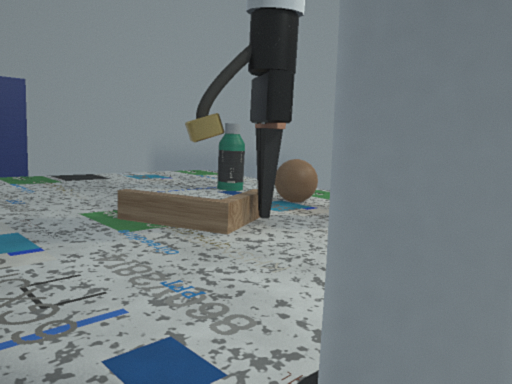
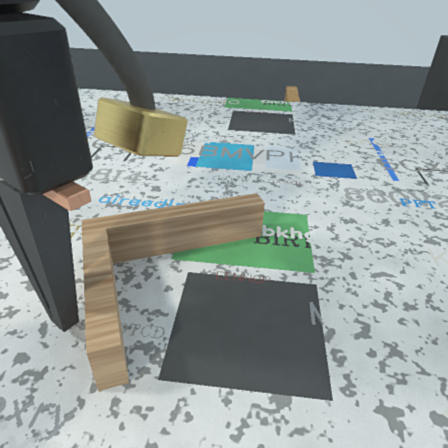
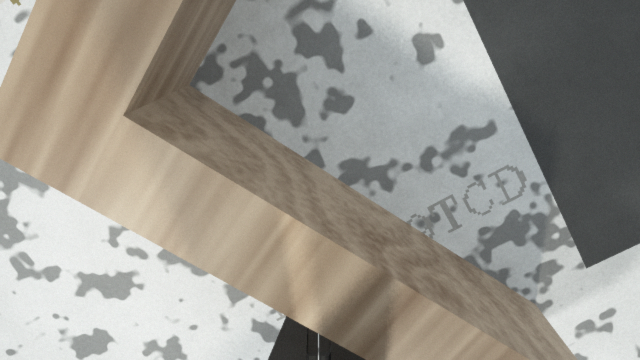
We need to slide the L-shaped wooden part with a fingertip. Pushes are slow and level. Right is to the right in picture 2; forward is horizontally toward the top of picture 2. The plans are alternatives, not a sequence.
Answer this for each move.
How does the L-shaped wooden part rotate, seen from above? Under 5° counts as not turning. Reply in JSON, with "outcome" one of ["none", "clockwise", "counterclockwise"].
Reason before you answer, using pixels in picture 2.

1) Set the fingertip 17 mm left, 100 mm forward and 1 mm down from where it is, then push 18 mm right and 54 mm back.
Center of mass: [150, 253]
Path: [88, 226] to [90, 271]
Looking along the push, its line passes 43 mm right of the center of mass.
Pushing on the right turns it counterclockwise.
Answer: {"outcome": "counterclockwise"}

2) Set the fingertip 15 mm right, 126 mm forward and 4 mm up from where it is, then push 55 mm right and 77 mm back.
Center of mass: [150, 253]
Path: [131, 206] to [185, 266]
Looking along the push, its line passes 18 mm left of the center of mass.
Pushing on the left turns it clockwise.
Answer: {"outcome": "clockwise"}

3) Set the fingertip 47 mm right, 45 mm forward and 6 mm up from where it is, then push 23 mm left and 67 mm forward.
Center of mass: [150, 253]
Path: [153, 267] to [139, 213]
The line of the push goes through the center of mass.
That leaves almost no lever to turn it.
Answer: {"outcome": "none"}

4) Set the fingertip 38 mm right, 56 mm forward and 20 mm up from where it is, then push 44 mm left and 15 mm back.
Center of mass: [150, 253]
Path: [142, 241] to [71, 254]
Looking along the push, its line passes 2 mm right of the center of mass.
That leaves almost no lever to turn it.
Answer: {"outcome": "none"}
